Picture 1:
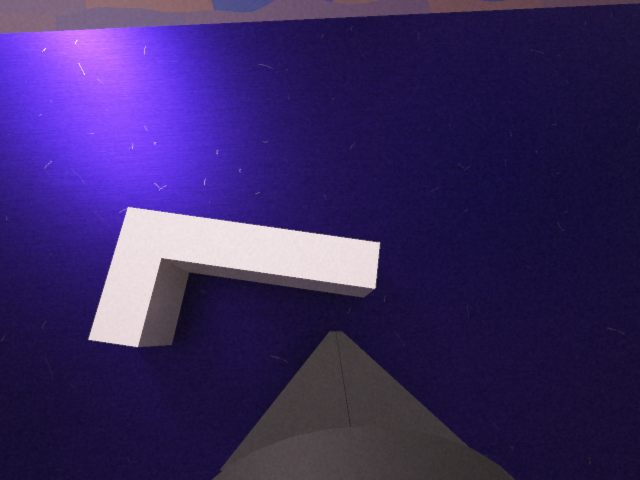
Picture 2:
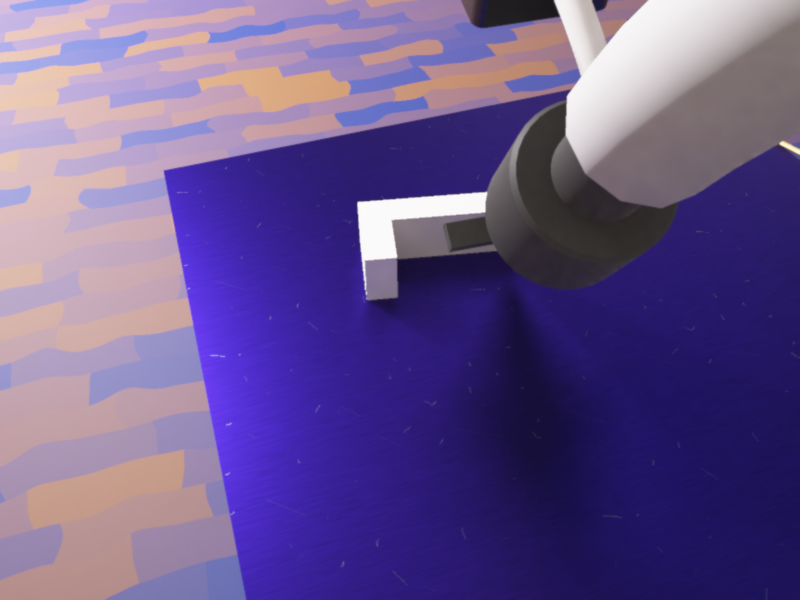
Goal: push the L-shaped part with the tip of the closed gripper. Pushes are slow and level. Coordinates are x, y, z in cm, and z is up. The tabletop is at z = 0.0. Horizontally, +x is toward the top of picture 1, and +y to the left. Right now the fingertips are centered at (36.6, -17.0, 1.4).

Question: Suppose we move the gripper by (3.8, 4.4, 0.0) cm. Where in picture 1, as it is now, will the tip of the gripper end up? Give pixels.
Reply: (242, 264)

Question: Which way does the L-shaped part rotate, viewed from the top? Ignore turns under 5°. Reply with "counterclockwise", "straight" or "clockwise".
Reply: counterclockwise

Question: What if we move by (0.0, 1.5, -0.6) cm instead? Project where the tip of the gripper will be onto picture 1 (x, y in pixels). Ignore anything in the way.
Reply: (303, 346)
